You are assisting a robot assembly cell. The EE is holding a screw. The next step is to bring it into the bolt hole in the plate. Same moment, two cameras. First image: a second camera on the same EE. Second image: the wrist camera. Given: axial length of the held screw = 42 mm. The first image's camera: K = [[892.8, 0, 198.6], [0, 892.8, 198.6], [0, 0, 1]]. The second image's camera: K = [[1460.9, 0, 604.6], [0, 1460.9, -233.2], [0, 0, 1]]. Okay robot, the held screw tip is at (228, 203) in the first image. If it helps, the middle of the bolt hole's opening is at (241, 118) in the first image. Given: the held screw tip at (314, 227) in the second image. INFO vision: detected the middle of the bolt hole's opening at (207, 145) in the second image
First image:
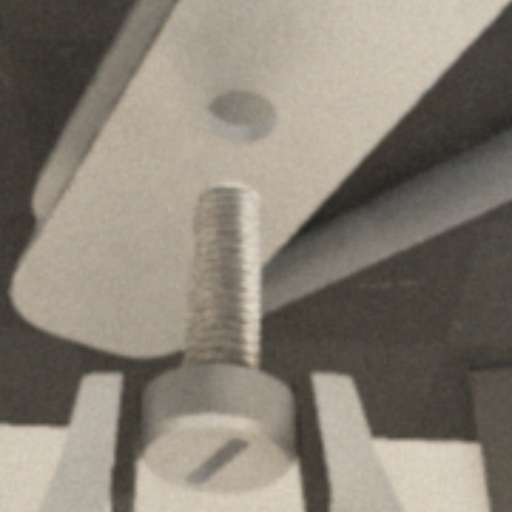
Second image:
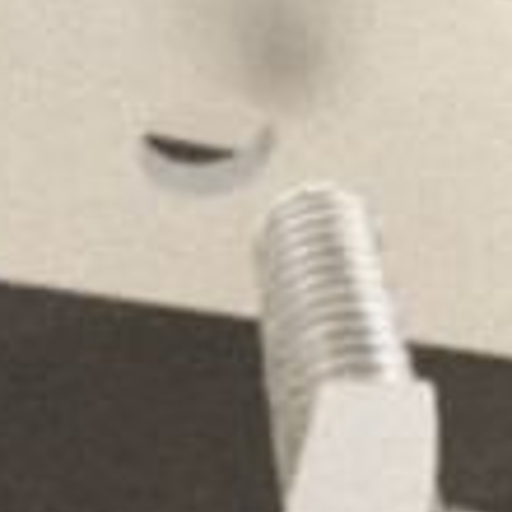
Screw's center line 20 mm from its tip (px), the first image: (223, 312)
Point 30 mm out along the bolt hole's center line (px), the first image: (235, 274)
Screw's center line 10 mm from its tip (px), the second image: (330, 321)
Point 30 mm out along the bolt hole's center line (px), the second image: (232, 436)
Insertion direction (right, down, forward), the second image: [-0.29, -0.42, 0.86]
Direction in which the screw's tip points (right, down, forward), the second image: [-0.29, -0.42, 0.86]
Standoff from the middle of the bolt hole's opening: 11 mm
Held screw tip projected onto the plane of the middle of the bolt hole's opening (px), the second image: (300, 142)
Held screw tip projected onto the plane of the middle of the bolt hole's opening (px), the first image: (230, 153)
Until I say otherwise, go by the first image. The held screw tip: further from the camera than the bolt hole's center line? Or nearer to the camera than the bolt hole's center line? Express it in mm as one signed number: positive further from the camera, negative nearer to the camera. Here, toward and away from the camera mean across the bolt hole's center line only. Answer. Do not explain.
8
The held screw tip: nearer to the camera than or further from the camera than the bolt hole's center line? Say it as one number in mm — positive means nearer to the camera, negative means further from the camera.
-8
